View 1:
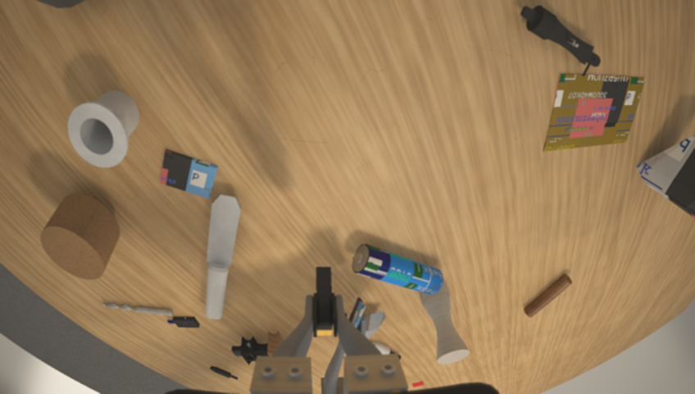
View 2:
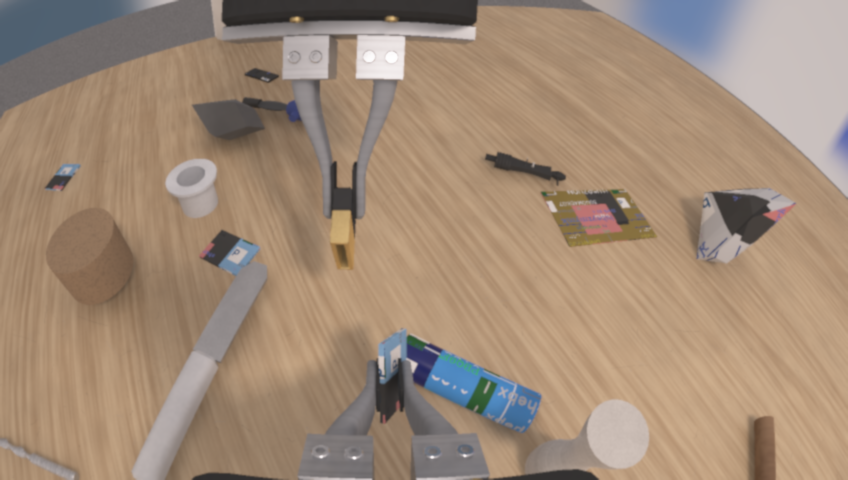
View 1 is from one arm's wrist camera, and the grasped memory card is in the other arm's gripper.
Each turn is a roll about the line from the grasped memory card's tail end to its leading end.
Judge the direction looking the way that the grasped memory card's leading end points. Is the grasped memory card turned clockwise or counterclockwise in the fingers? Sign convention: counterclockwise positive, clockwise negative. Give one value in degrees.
22
